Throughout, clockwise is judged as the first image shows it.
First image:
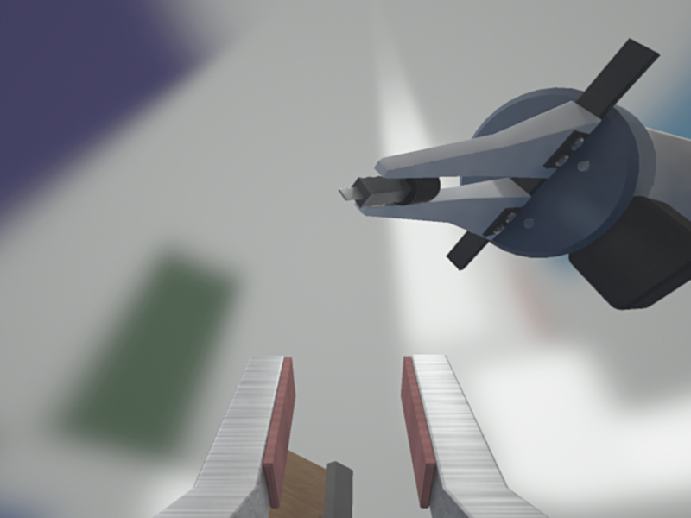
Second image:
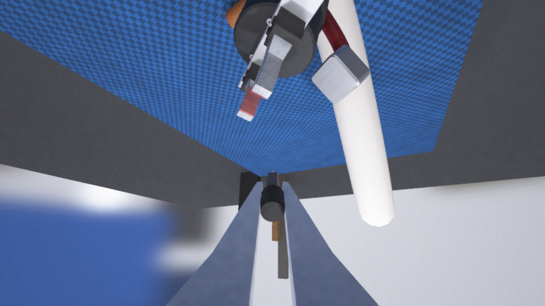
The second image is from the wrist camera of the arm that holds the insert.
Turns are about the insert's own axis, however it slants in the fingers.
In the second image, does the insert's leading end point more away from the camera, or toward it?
Away
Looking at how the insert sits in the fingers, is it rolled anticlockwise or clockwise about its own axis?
Clockwise
